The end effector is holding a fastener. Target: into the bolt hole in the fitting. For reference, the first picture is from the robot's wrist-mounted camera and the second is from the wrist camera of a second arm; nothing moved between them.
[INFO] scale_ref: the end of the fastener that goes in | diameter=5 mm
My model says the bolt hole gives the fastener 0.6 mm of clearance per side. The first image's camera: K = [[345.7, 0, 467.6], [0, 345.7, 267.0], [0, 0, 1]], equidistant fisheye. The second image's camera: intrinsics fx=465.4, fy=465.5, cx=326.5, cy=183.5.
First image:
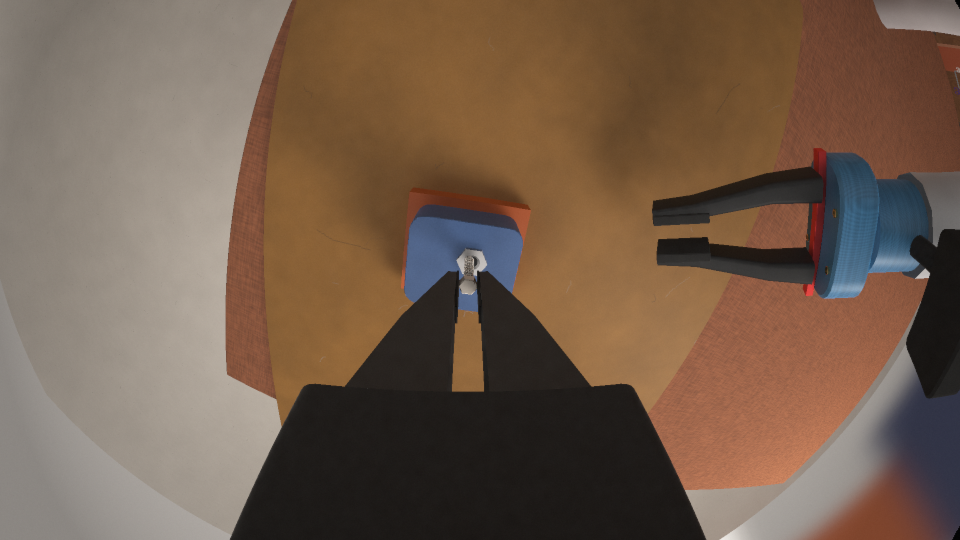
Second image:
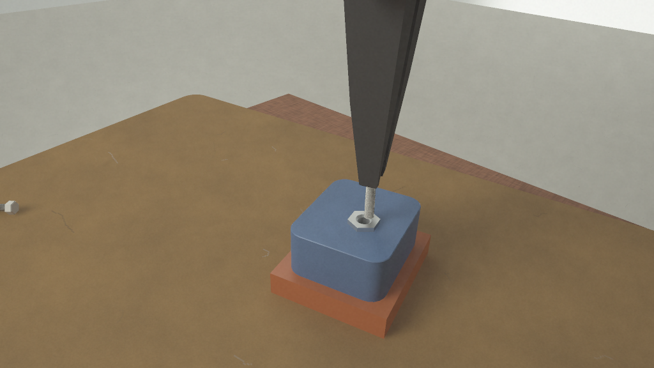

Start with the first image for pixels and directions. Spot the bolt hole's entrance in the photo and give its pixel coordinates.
[471, 262]
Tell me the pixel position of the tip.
[469, 259]
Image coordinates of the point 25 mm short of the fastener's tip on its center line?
[468, 282]
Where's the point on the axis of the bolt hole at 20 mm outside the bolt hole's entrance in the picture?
[471, 279]
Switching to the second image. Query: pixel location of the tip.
[369, 216]
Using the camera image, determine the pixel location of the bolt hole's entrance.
[364, 219]
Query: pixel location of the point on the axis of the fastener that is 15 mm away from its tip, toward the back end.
[370, 191]
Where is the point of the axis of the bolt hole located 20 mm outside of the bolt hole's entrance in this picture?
[366, 185]
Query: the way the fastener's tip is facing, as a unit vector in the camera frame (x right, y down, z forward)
[-0.01, 0.86, 0.51]
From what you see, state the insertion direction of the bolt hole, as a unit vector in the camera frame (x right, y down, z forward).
[-0.03, 0.85, 0.53]
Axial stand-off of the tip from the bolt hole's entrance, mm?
1 mm
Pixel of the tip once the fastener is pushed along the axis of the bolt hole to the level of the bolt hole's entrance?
[368, 218]
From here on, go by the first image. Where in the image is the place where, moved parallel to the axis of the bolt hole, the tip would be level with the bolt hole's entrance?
[469, 259]
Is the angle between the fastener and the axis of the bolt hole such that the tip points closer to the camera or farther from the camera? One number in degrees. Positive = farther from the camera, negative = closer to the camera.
-1.4
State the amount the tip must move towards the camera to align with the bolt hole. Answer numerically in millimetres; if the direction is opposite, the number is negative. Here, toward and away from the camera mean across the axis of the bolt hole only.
-2
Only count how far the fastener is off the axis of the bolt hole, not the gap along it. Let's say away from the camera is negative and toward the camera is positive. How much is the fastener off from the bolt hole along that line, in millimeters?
+2 mm
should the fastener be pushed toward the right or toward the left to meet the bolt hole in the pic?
toward the right
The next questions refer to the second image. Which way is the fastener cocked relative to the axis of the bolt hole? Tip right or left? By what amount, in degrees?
right, 1.2 degrees
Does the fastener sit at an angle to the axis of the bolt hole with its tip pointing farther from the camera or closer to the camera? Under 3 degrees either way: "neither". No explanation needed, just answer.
neither
